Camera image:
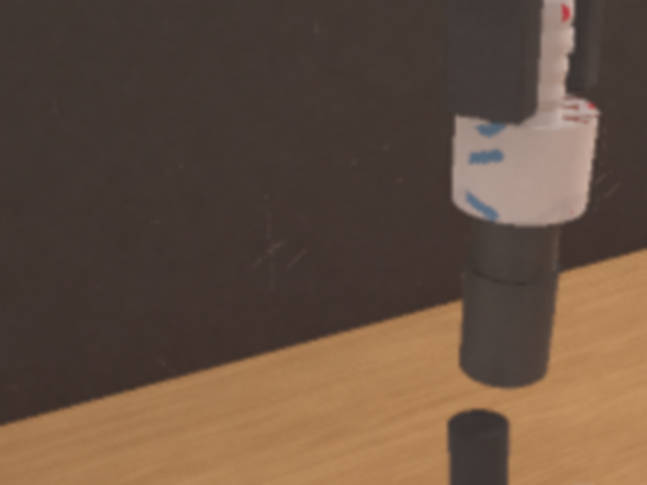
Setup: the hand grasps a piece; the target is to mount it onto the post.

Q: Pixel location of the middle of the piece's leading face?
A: (503, 366)
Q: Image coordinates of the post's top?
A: (478, 423)
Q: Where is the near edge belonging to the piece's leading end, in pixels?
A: (503, 389)
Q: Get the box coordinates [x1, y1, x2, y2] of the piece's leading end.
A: [458, 344, 547, 390]
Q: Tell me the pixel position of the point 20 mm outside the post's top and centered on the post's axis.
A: (478, 320)
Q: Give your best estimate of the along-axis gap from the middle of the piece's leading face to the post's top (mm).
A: 6.8 mm
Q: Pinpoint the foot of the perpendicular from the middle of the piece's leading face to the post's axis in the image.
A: (478, 390)
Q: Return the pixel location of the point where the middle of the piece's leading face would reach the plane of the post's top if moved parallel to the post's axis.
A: (502, 398)
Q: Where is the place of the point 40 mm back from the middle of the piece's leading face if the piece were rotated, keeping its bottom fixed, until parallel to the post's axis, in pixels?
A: (506, 143)
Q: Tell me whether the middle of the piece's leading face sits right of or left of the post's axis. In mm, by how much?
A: right, 4.4 mm
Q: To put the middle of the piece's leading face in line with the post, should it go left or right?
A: left
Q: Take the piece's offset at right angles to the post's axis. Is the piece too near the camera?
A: No
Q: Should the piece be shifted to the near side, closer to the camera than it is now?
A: Yes
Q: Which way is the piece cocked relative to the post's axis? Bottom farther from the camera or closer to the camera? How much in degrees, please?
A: farther, 4°
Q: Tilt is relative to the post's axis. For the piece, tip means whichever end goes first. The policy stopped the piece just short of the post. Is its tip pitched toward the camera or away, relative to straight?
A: Its tip is pitched away from the camera.
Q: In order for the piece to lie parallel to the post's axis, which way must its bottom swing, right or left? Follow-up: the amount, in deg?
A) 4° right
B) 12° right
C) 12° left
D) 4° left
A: A
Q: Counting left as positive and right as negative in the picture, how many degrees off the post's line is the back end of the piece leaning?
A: -4°
